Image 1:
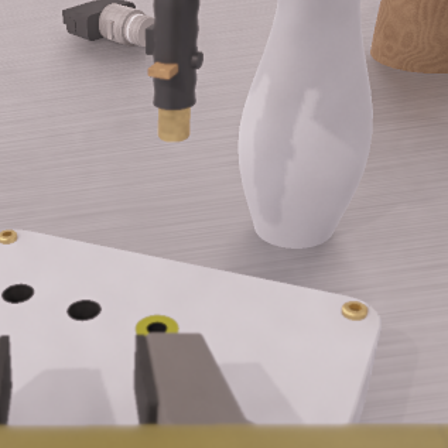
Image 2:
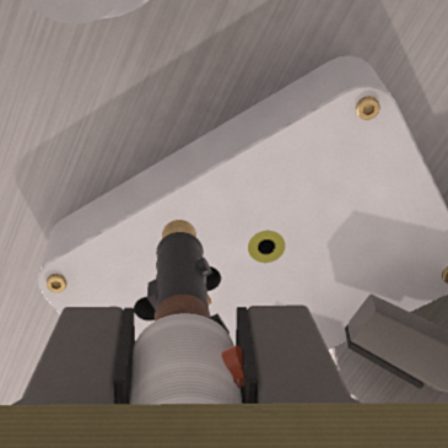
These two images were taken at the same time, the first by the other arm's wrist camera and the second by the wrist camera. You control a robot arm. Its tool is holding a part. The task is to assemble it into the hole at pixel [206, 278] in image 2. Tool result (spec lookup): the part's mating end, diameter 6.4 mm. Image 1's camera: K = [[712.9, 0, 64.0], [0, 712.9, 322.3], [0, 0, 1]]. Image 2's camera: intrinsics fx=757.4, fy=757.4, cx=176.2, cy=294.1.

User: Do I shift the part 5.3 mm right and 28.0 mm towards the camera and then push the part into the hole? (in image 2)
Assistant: Not yet. That move goes the wrong way. Move the part 5.3 mm right and 28.0 mm away from the camera. Then push it straight in.
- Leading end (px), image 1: (173, 135)
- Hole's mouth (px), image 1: (84, 310)
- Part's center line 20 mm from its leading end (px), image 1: (175, 34)
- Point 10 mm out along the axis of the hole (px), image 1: (79, 270)
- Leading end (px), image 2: (179, 234)
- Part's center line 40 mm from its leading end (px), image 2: (184, 366)
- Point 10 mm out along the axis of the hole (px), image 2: (207, 302)
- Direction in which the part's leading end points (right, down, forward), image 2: [-0.02, -0.54, 0.84]
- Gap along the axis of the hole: 28.0 mm
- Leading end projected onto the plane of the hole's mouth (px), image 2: (178, 171)
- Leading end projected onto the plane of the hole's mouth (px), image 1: (174, 251)
